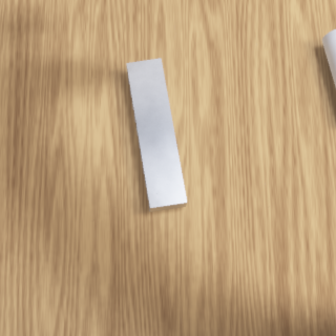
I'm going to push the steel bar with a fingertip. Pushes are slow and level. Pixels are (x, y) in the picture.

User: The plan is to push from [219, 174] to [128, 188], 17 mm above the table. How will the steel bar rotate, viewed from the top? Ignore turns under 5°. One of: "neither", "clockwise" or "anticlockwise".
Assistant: clockwise

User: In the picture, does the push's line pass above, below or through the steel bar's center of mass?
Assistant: Below it

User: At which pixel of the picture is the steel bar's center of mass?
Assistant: [155, 133]

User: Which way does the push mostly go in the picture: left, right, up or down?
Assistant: left
